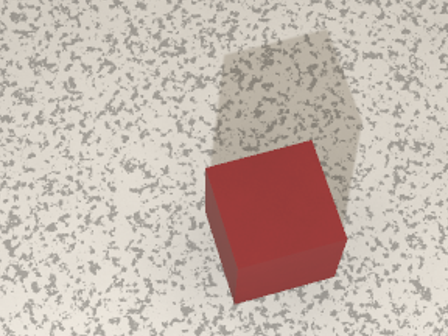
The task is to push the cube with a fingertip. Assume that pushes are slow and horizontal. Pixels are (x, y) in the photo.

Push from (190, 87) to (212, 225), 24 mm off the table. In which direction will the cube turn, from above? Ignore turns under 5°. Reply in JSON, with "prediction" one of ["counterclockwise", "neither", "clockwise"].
{"prediction": "counterclockwise"}
